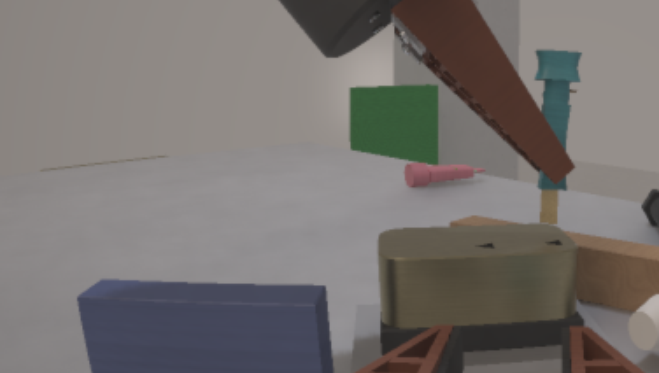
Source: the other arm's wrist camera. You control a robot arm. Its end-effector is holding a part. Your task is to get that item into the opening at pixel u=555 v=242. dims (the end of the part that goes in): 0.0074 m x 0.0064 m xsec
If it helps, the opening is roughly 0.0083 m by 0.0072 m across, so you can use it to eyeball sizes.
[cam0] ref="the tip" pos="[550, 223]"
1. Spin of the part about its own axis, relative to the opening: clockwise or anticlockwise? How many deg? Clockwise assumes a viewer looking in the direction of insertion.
Unclear from this view: probably between 14.0° clockwise and 31.0° anticlockwise. A closer look or another angle would help.
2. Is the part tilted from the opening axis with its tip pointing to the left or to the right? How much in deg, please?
Left, 1.9°
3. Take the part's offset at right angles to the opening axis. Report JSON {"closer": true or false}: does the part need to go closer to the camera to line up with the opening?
{"closer": true}
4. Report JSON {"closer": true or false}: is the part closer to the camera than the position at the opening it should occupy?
{"closer": false}
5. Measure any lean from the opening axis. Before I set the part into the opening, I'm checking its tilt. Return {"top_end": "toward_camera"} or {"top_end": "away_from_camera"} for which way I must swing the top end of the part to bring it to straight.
{"top_end": "toward_camera"}
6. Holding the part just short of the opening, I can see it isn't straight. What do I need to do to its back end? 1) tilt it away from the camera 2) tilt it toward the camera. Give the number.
2
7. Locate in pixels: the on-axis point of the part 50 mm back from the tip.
[556, 98]
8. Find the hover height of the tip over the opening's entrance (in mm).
5 mm
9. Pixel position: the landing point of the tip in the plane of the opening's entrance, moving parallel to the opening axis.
[550, 234]
